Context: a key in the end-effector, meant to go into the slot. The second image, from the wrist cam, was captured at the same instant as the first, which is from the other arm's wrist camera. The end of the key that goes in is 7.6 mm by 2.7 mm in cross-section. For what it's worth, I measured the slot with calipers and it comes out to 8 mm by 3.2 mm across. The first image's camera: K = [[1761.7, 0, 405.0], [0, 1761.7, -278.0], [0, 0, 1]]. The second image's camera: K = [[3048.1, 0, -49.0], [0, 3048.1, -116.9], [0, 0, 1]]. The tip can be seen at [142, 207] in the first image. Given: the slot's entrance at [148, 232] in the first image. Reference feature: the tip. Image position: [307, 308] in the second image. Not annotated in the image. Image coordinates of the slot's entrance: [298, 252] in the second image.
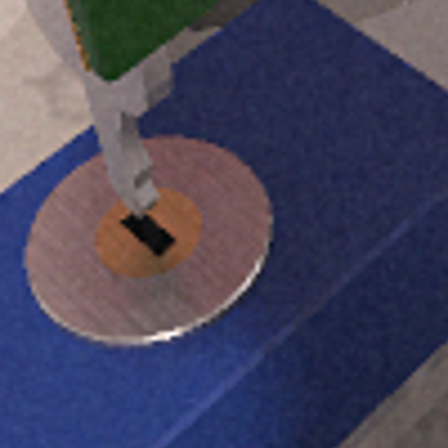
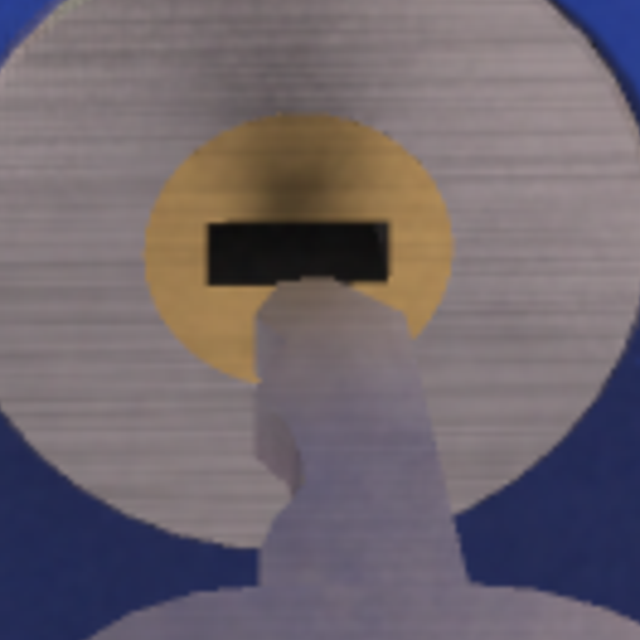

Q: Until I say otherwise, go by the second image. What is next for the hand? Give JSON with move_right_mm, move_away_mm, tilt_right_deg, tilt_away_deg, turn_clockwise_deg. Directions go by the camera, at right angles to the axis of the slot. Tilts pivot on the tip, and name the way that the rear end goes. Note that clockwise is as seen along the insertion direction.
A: {"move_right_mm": 0.0, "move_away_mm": -0.1, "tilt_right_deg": 0, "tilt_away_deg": 0, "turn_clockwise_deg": 0}
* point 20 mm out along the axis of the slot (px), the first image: [120, 127]
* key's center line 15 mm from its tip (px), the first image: [120, 127]
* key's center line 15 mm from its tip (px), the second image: [340, 500]
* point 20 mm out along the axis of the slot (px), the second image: [341, 501]
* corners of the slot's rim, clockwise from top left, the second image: [206, 221], [390, 219], [388, 283], [206, 286]
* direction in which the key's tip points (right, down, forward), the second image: [0.02, -0.36, 0.93]
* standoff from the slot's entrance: 5 mm
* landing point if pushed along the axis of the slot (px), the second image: [297, 254]
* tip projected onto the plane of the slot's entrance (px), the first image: [149, 231]
